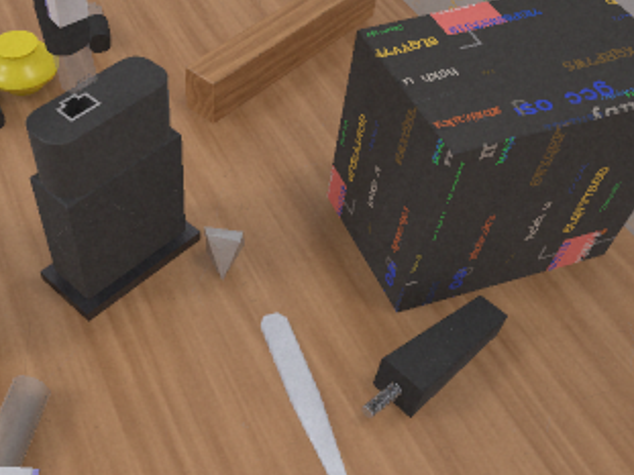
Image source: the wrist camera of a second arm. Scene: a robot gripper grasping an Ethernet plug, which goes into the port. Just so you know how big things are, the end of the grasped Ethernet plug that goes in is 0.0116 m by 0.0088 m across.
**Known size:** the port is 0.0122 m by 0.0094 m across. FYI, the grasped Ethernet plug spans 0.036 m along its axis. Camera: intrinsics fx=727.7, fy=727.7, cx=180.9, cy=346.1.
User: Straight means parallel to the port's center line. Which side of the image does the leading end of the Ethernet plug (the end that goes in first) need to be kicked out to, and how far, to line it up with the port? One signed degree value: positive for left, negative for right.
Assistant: 5°
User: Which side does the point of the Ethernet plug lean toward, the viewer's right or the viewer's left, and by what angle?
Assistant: The viewer's right, 5°
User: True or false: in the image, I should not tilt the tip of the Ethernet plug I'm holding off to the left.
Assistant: False
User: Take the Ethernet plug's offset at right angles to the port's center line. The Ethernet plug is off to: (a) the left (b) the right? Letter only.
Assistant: b
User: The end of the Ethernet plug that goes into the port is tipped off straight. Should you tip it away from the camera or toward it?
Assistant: away
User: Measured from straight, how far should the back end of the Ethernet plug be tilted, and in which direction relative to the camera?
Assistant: 8°, toward the camera
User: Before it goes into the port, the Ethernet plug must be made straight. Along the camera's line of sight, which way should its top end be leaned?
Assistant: Toward the camera
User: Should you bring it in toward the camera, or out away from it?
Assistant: Out away from it
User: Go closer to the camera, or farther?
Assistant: Farther.
